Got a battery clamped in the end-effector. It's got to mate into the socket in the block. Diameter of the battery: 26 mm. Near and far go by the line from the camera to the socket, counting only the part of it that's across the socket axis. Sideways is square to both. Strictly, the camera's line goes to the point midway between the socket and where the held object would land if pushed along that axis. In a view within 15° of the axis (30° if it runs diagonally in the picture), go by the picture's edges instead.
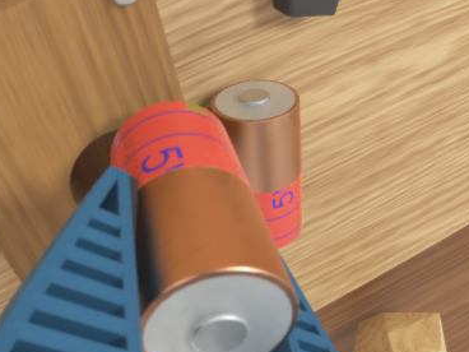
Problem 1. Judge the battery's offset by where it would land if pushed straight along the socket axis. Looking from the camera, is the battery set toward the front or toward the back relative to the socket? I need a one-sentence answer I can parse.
It is set toward the front.
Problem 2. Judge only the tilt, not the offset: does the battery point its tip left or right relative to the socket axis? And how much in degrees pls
10° right
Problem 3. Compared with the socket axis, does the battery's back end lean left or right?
left
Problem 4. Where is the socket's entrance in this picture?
(123, 177)
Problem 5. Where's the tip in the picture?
(170, 153)
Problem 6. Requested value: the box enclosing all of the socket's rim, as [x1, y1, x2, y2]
[69, 127, 175, 221]
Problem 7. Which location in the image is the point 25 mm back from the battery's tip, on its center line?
(190, 225)
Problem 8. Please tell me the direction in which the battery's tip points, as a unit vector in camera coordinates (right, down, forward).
[-0.20, -0.73, 0.66]
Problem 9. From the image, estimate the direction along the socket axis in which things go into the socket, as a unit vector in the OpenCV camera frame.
[-0.37, -0.67, 0.65]
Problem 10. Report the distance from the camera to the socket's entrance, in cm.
13.5 cm
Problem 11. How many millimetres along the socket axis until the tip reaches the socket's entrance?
10.7 mm
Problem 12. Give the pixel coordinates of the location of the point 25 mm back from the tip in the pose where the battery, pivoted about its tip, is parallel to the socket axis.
(213, 218)
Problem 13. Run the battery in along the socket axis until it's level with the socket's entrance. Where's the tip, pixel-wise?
(155, 131)
